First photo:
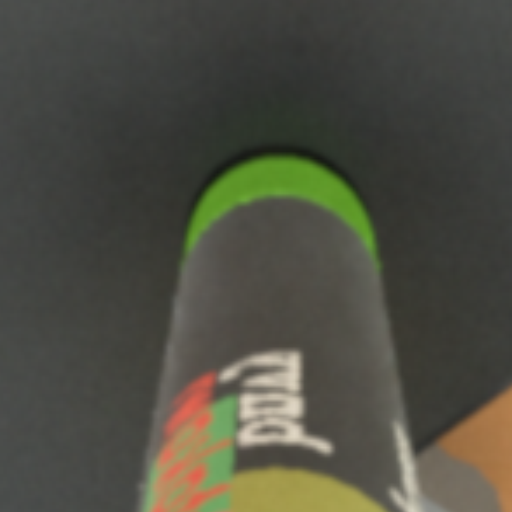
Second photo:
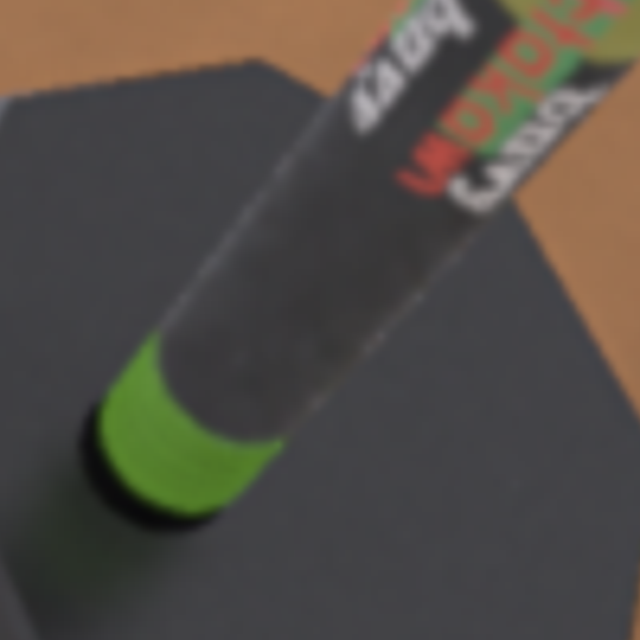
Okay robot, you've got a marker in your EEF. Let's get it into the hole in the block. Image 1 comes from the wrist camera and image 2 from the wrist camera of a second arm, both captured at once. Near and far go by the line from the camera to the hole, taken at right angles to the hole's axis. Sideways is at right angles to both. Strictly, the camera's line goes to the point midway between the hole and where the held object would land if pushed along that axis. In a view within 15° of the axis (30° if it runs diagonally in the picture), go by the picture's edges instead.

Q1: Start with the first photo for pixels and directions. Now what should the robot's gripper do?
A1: It's lined up and straight, so slide it straight in.
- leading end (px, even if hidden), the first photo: [280, 250]
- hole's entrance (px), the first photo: [278, 241]
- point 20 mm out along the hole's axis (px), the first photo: [280, 312]
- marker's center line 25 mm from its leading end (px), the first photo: [280, 347]
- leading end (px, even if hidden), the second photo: [174, 442]
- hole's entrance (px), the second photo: [155, 460]
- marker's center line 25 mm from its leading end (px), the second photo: [289, 304]
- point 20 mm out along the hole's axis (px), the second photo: [243, 356]
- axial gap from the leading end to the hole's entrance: 3.9 mm
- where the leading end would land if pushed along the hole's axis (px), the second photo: [158, 461]
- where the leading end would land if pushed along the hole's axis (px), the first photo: [279, 238]
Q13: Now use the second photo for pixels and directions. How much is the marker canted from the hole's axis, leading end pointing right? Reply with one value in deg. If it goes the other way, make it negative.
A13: 0.3
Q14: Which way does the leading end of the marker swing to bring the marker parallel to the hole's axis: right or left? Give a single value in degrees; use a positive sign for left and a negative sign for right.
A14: 0.3
